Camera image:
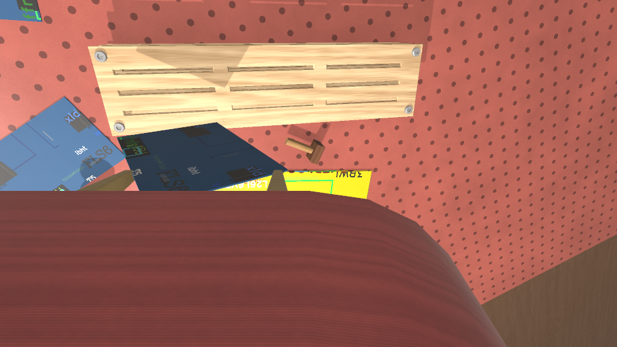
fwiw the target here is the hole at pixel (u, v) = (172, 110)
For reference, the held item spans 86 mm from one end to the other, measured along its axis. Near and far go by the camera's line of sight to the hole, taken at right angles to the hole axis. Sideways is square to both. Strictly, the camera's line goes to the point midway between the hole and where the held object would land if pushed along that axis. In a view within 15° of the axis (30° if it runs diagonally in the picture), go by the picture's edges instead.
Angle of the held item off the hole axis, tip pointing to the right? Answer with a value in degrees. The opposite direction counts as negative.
-17
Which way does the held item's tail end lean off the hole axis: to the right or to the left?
Right
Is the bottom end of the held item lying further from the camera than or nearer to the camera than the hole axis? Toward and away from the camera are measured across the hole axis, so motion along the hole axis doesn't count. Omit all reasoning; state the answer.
Further
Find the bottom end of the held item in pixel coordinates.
(170, 129)
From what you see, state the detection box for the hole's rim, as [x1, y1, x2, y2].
[123, 106, 217, 114]
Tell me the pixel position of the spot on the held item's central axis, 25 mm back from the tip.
(182, 141)
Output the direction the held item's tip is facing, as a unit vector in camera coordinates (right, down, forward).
[-0.57, -0.36, 0.74]
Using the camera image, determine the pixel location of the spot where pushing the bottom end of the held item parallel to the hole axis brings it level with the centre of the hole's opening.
(176, 119)
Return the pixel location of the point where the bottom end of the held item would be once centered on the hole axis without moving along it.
(166, 120)
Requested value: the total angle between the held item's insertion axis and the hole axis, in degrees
20 degrees
